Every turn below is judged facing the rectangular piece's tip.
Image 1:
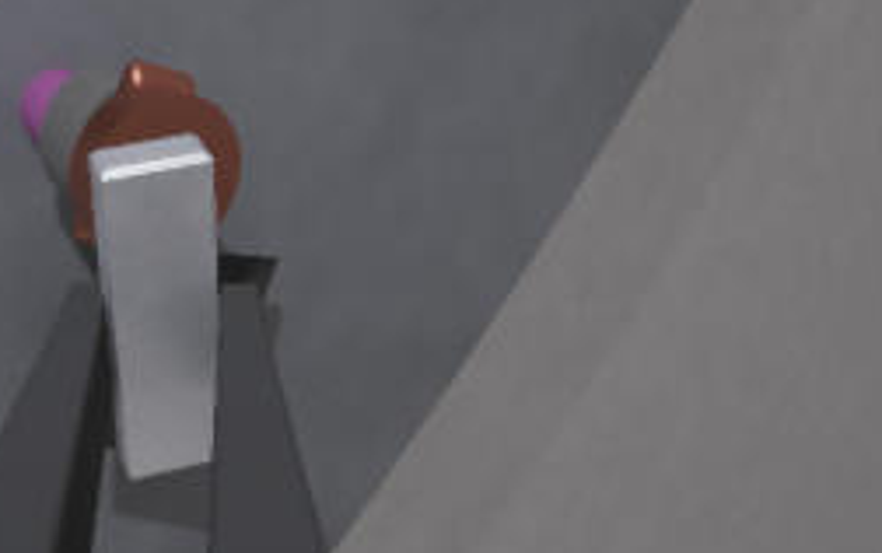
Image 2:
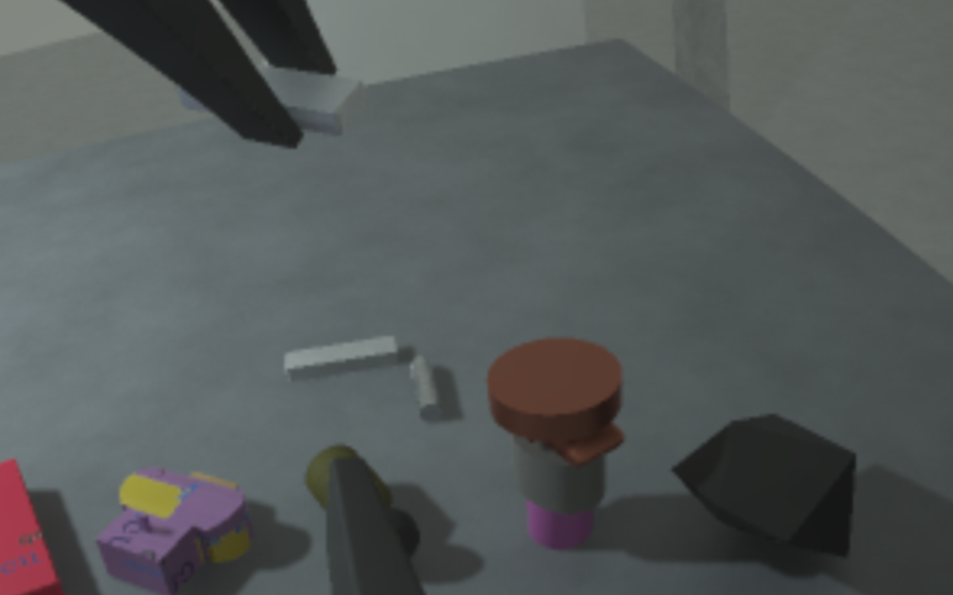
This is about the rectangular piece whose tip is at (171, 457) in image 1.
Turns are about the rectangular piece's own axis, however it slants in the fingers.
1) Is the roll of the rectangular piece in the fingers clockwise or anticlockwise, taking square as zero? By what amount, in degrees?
clockwise, 20°
